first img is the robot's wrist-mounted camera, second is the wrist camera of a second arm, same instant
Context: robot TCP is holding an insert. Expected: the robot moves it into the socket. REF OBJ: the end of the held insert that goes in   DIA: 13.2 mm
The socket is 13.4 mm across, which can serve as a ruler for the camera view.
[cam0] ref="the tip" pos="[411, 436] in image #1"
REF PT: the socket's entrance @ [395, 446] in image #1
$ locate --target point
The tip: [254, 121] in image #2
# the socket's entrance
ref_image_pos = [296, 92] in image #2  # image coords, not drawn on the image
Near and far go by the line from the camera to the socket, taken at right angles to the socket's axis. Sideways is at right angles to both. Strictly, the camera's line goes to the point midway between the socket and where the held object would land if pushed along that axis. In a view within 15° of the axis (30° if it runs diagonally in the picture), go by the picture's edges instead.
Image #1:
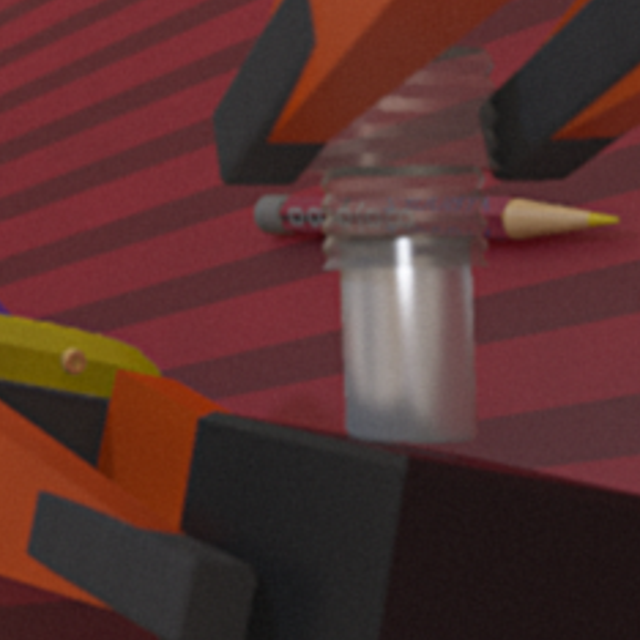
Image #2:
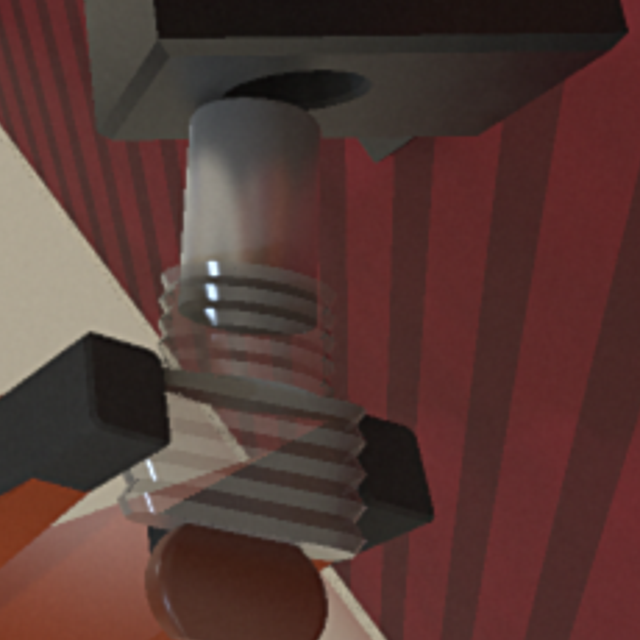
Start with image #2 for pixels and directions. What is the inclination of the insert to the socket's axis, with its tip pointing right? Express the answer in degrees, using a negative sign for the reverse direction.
9
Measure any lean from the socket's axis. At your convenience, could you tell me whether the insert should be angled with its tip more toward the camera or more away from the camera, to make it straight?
Toward
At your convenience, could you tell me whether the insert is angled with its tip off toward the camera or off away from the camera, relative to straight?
Away
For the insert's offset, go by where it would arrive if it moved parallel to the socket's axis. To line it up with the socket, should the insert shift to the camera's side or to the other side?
the camera's side
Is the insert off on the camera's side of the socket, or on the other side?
the other side
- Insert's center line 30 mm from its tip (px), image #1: [400, 162]
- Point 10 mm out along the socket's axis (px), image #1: [409, 359]
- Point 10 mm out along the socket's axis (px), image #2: [310, 186]
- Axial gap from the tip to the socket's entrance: 1.6 mm
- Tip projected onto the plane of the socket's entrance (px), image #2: [252, 107]
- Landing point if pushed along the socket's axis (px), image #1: [408, 450]
